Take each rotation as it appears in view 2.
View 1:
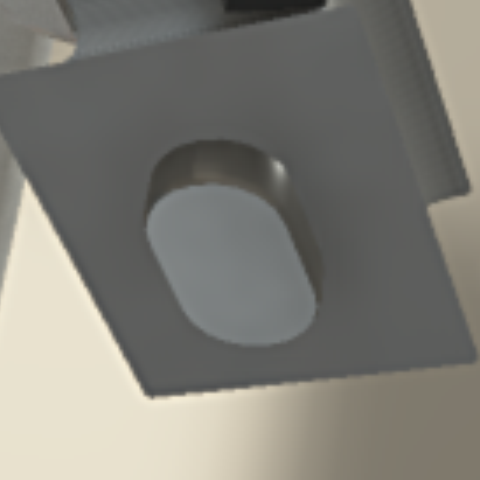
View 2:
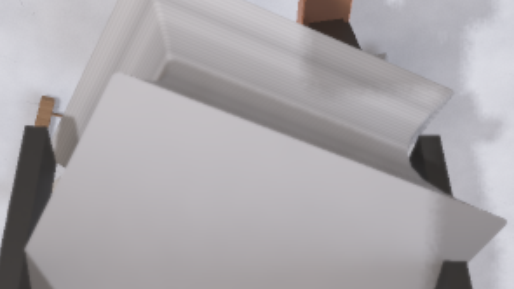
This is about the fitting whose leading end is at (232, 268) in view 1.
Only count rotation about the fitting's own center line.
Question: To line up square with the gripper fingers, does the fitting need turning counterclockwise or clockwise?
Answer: Counterclockwise
